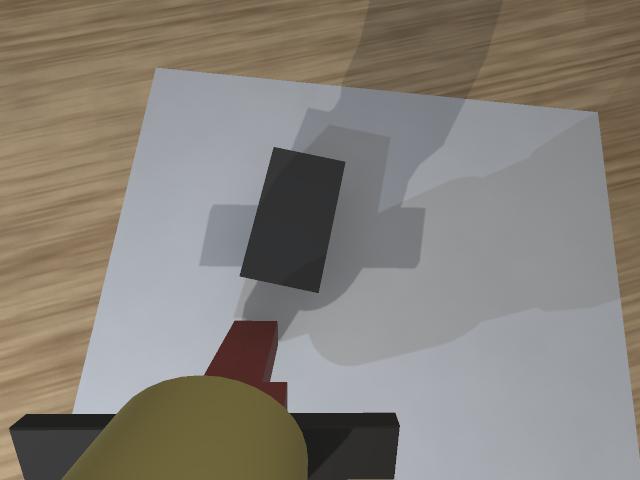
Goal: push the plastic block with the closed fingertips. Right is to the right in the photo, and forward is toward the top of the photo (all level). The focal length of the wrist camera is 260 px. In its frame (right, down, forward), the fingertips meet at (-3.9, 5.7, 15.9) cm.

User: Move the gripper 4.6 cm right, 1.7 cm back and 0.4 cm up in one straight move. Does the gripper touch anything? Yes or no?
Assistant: No

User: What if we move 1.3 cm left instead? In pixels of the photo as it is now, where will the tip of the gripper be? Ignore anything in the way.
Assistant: (235, 332)

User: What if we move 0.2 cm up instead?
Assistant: (256, 333)

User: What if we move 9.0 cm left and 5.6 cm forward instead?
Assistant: (120, 241)

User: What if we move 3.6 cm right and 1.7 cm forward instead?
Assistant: (315, 303)
